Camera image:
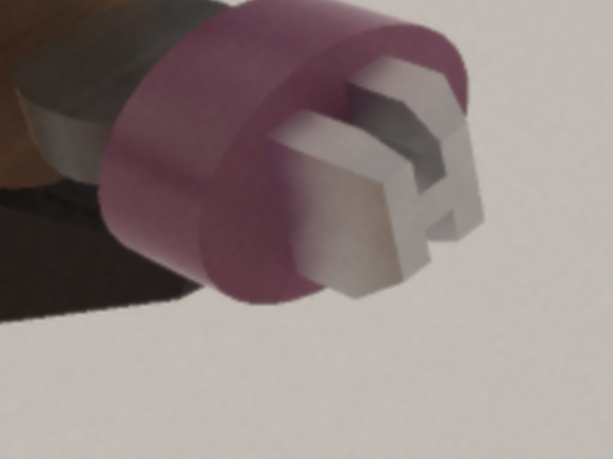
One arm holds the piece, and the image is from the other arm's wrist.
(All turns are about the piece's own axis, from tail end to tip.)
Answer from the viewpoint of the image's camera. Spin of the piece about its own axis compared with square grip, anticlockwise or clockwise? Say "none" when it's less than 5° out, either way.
Anticlockwise

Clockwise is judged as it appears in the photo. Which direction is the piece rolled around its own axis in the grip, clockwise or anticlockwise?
Anticlockwise
